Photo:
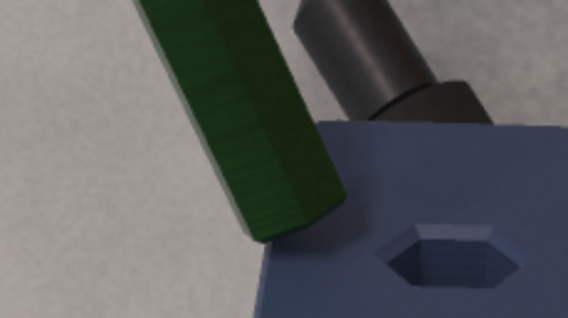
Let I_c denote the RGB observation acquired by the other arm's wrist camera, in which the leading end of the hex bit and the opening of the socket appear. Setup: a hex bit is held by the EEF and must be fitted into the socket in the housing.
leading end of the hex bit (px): (297, 220)
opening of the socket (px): (453, 255)
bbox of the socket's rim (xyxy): [389, 229, 516, 282]
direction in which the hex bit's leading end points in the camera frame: [0.39, 0.83, 0.40]
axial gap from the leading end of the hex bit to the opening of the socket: 1.1 mm
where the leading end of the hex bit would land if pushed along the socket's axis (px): (298, 242)
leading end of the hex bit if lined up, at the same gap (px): (454, 232)
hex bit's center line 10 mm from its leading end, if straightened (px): (294, 1)
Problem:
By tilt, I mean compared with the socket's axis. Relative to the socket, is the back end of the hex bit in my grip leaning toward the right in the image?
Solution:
No
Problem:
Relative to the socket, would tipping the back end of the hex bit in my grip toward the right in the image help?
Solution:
Yes
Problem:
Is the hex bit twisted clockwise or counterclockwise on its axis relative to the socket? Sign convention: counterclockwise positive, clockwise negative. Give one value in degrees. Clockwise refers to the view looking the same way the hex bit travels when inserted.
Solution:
-11
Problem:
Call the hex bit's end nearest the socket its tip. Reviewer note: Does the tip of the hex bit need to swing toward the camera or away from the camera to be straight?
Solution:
The tip needs to swing 11° away from the camera.
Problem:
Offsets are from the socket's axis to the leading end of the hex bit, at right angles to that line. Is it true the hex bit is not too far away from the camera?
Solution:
No
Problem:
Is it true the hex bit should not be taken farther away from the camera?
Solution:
Yes
